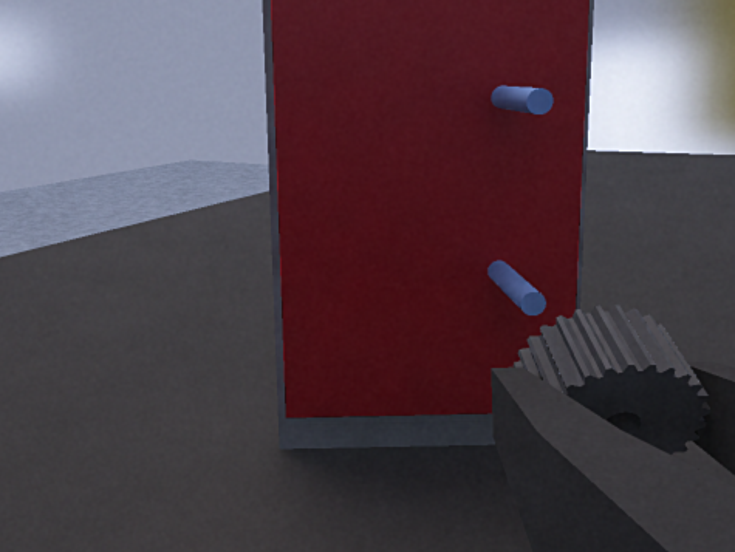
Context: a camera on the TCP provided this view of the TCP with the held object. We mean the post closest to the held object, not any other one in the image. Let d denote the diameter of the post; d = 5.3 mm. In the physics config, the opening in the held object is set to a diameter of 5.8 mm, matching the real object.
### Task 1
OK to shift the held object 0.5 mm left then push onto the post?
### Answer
Not yet. That move goes the wrong way. Swing the held object's rear end 22° up in the image, pivoting on its leading end. Shift the held object 0.5 mm right. Then push it straight on.
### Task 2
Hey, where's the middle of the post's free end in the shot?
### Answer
x=533, y=303
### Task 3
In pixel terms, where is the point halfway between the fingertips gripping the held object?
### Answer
x=599, y=397
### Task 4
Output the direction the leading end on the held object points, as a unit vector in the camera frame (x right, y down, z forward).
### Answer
[0.02, -0.53, 0.85]
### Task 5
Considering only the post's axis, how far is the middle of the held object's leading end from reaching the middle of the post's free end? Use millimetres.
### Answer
30.7 mm
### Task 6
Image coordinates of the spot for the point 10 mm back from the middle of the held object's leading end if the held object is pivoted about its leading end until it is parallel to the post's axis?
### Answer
x=617, y=389
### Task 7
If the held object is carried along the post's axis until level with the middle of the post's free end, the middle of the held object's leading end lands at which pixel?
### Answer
x=530, y=305
